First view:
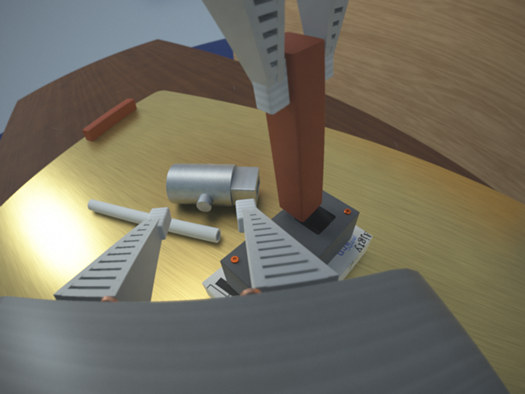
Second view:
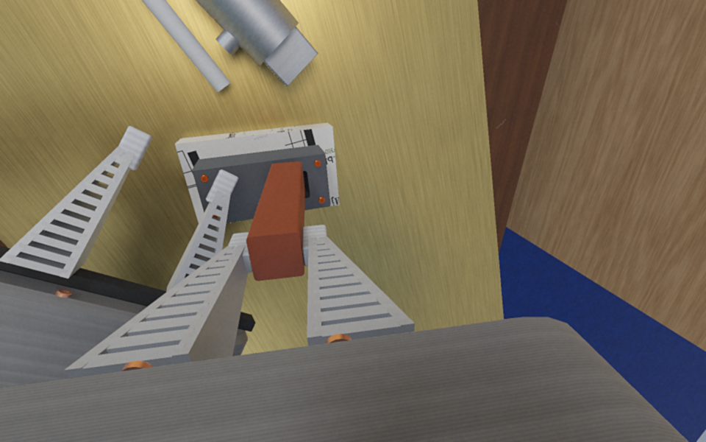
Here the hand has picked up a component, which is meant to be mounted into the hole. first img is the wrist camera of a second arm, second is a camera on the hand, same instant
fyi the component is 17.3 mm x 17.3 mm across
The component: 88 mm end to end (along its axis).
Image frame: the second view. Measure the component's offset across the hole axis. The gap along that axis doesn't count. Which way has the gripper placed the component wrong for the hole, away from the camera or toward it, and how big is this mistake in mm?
Toward the camera, 9 mm.
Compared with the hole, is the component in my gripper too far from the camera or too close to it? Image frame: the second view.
It's too close to the camera.
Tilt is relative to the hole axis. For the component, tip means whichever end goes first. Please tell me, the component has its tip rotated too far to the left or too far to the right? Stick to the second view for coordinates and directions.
Too far to the right.
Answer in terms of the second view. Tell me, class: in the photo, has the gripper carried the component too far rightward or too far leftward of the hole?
It has carried it too far leftward.
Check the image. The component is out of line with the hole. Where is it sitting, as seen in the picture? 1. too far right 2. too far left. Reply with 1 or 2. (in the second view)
2
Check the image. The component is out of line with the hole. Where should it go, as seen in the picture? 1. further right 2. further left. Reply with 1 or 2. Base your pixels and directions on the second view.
1
